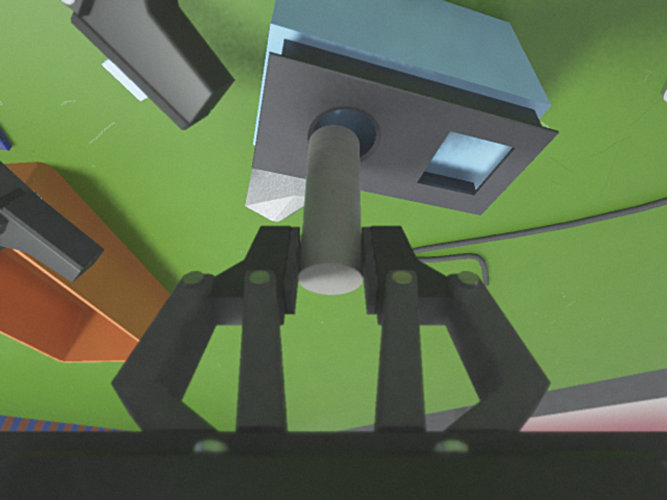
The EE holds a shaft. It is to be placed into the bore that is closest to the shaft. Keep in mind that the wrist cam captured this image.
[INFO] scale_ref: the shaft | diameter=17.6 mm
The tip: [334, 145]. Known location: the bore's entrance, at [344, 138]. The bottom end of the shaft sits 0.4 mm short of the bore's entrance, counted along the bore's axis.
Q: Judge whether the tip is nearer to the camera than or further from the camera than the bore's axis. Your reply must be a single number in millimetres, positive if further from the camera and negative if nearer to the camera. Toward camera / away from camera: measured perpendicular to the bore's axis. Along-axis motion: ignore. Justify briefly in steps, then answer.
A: Tip at [334, 145], bore at [344, 138]
Gap along the axis ≈ 0.4 mm
Pushed straight in, it lands at [334, 145]
Its miss has a component of 6.8 px further from the camera
Scale that way ≈ 2.3 px/mm
Offset = 6.8 / 2.3 = 3.0 mm
=> 3.0

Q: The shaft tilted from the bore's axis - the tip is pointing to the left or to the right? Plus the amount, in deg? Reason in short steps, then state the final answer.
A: Tip at [334, 145]
50 mm back along its center line: [330, 269]
If it were straight, that would be at [332, 267]
The difference has a component of 2.3 px to the left
At about 3.62 px/mm, that's 2.3 / 3.62 = 0.6 mm
Its back end leans asin(0.6 / 50) = 1° that way, so its tip points to the right
=> right, 1°

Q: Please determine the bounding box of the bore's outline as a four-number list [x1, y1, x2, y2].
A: [312, 111, 376, 161]

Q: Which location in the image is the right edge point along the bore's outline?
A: [376, 138]

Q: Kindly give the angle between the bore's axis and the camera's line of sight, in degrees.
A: 39°

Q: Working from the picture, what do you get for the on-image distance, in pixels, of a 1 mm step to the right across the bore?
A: 2.9

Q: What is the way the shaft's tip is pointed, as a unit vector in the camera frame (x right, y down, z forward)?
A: [0.02, -0.84, 0.55]

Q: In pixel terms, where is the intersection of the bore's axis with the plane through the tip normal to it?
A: [344, 138]
